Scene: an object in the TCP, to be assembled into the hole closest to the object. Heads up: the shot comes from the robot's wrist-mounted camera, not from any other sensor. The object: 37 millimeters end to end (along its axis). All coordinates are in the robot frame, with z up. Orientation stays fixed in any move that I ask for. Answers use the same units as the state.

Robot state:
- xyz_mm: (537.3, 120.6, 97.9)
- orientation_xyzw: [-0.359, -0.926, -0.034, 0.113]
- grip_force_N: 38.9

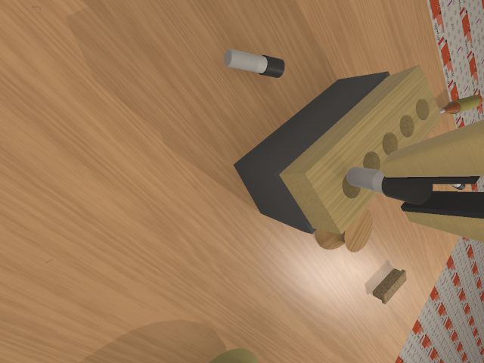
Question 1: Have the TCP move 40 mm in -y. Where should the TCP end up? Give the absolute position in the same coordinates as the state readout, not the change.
(537.3, 80.6, 97.9)
